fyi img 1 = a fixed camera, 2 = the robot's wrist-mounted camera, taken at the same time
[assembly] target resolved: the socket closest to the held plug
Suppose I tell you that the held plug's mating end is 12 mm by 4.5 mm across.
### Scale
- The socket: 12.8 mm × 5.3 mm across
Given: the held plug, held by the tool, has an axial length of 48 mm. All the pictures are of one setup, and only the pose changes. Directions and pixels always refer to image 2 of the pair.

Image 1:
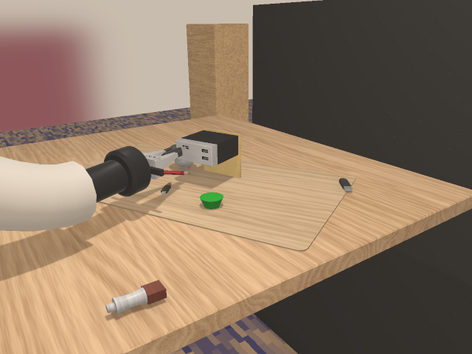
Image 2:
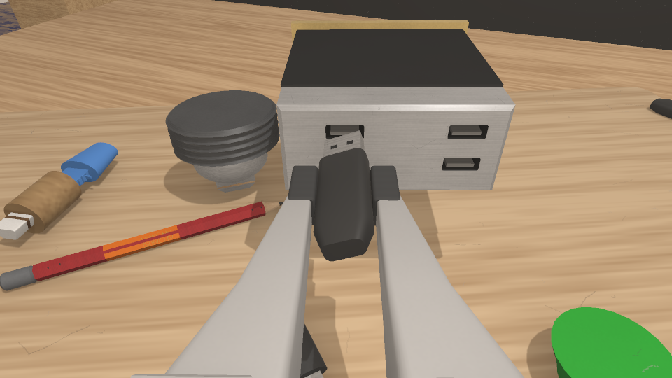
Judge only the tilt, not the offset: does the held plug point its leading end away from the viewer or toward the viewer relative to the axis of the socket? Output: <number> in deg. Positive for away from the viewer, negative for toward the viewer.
-1

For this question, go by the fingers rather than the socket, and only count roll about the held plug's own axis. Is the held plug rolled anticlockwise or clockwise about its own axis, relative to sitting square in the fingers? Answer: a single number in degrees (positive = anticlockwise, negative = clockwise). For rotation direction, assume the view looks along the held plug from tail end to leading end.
19
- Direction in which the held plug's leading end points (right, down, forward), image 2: [0.02, -0.62, 0.78]

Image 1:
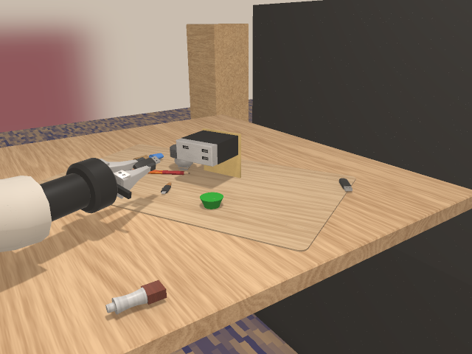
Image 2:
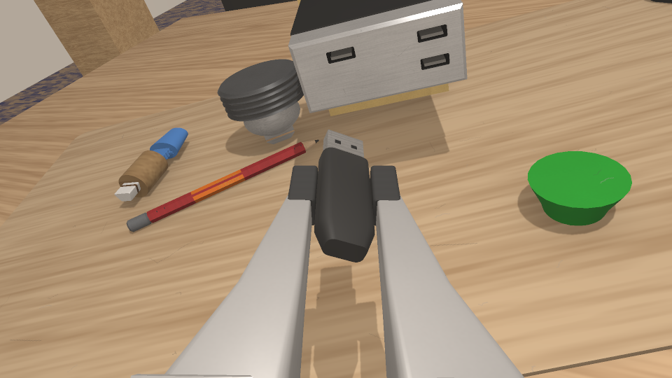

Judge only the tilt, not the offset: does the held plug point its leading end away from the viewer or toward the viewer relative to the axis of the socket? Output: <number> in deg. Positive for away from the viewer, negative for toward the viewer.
0

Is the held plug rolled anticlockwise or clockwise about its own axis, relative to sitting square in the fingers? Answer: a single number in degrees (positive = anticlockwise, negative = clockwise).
-22
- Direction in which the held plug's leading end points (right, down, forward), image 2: [0.00, -0.63, 0.78]
